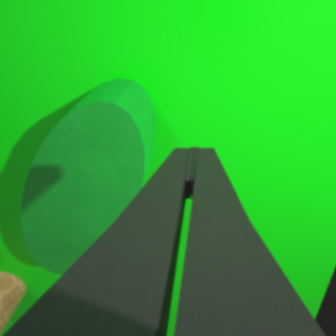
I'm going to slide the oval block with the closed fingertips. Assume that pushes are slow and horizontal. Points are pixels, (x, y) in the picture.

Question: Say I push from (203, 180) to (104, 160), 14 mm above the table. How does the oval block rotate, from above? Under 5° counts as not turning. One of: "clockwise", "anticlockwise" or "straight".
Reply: anticlockwise
